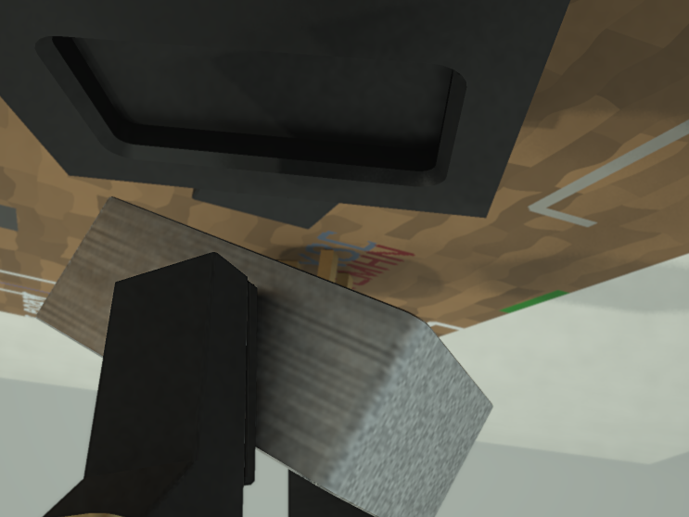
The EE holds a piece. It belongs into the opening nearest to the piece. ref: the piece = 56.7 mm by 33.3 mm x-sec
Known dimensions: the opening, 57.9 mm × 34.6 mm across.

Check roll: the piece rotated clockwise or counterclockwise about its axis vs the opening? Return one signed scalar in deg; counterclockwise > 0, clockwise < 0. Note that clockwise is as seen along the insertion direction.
24.2
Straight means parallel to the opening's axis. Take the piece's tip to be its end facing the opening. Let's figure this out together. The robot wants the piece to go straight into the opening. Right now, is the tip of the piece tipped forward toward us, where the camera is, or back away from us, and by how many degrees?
Forward toward us, 5.8 degrees.
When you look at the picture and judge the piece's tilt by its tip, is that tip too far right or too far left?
The tip is too far right.
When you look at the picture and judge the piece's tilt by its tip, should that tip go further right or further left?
The tip should go further left.
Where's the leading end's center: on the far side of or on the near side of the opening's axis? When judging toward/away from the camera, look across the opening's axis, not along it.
Near side
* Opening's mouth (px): [256, 120]
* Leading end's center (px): [294, 297]
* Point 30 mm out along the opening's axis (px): [224, 301]
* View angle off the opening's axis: 62.8 degrees
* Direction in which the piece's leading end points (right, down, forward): [0.50, -0.86, 0.12]
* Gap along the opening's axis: 28.9 mm
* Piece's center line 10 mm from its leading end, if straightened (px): [284, 364]
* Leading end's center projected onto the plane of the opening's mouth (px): [323, 117]
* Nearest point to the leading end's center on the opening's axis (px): [226, 294]
